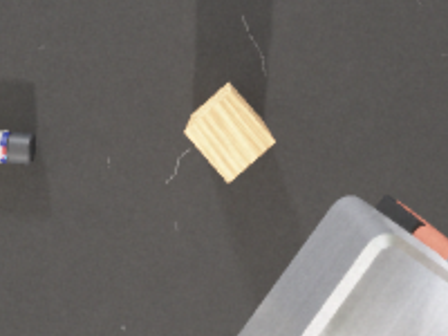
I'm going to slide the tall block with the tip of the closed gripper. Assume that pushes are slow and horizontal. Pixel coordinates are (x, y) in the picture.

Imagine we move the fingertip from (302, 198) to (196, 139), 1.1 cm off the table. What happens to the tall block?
It slides, and turns clockwise by about 35° (seen from above).
